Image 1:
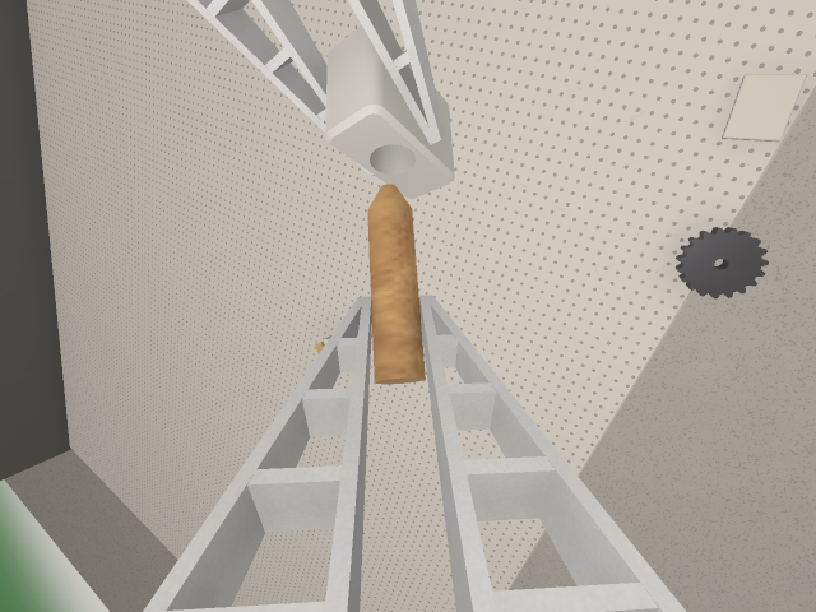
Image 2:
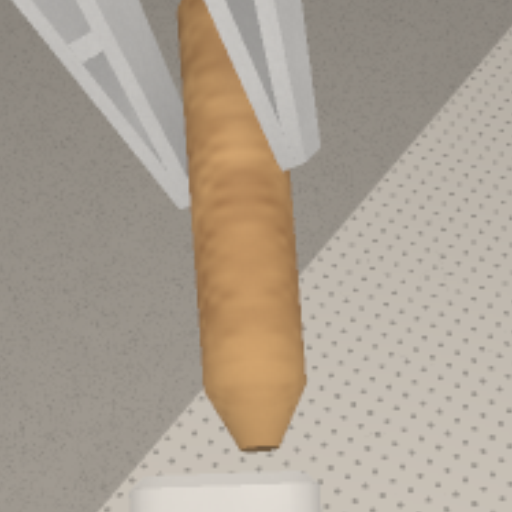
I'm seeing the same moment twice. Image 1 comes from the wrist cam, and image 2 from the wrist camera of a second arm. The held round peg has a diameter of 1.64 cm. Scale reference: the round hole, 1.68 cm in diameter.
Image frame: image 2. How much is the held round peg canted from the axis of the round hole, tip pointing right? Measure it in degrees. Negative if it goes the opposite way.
+2.0
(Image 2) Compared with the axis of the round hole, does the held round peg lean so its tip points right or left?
right
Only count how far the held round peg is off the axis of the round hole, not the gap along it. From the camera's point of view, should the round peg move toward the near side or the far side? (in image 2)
Toward the near side.
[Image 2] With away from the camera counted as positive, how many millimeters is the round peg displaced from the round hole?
5.2 mm
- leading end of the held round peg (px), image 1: [388, 188]
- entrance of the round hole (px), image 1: [392, 160]
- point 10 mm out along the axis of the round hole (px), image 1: [393, 184]
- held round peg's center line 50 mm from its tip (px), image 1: [396, 316]
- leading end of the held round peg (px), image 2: [259, 449]
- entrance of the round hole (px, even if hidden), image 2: [222, 490]
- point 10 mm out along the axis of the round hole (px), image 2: [220, 424]
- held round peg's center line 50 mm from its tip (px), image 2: [236, 141]
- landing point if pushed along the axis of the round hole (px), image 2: [261, 491]
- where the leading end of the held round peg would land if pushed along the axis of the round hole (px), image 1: [388, 173]
